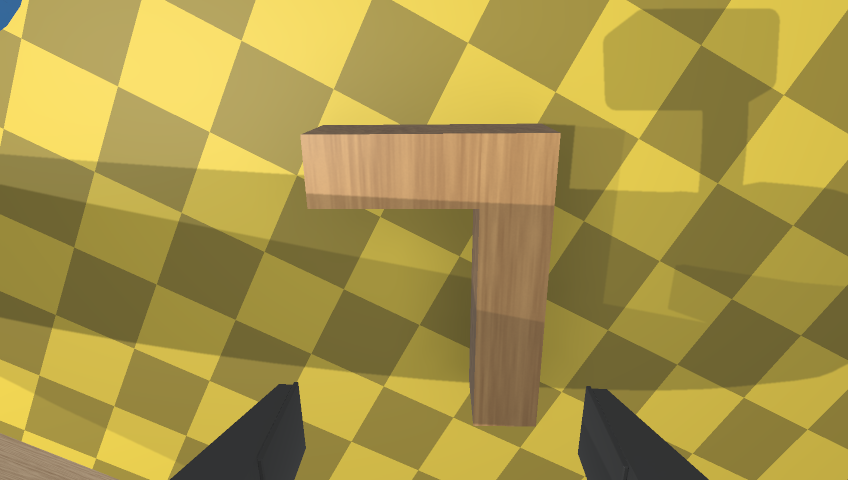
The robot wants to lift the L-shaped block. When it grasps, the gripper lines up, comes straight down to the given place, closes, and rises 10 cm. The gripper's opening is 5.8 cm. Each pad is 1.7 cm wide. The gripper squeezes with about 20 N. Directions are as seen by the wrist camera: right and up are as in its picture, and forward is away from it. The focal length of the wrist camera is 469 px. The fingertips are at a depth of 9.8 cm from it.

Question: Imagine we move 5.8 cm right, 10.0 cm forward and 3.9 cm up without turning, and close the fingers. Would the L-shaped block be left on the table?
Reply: Yes

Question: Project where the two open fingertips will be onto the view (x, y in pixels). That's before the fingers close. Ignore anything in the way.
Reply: [500, 234] and [639, 234]

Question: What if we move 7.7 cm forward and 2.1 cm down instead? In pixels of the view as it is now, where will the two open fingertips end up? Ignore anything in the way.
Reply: [355, 393] and [511, 395]

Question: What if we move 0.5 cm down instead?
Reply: [302, 441] and [581, 446]

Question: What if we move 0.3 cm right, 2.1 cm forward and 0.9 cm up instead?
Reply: [336, 347] and [566, 350]

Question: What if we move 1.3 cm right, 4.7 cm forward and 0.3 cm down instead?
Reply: [383, 369] and [573, 371]

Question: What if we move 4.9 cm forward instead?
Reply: [342, 357] and [528, 359]

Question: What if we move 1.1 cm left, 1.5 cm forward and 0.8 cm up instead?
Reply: [274, 359] and [515, 362]

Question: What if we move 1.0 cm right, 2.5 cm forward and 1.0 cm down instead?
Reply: [363, 417] and [586, 421]
